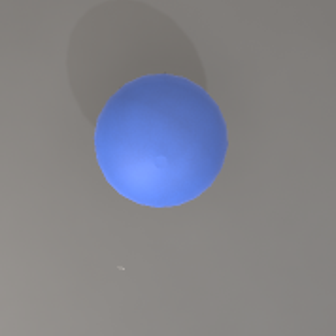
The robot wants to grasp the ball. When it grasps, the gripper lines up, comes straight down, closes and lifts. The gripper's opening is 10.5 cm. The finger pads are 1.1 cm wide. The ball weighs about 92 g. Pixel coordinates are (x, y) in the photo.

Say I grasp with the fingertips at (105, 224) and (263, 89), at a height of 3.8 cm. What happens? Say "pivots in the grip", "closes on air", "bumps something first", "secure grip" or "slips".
secure grip
